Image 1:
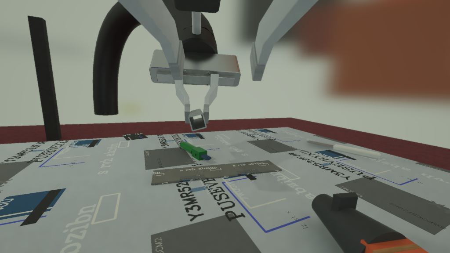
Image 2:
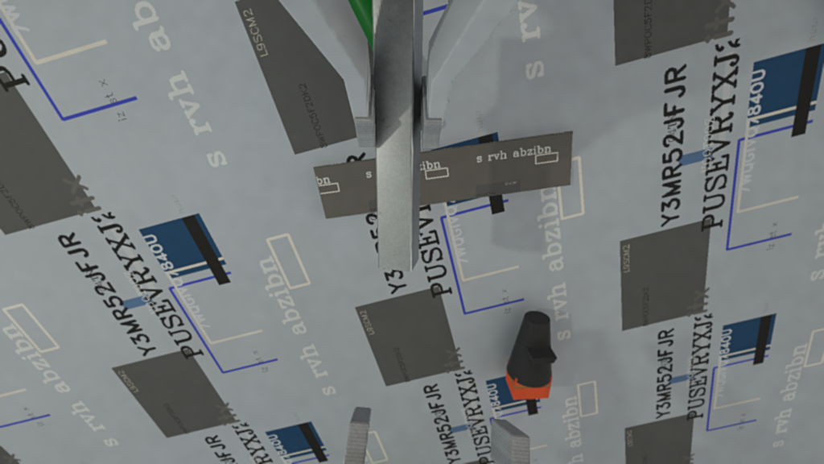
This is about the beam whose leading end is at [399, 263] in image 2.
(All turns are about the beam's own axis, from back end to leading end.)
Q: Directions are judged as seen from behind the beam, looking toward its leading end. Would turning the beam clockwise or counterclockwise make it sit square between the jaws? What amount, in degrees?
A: 16° counterclockwise
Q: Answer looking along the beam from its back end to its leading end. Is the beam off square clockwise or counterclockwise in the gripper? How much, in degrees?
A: 16° clockwise
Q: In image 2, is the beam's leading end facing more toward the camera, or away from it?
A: away
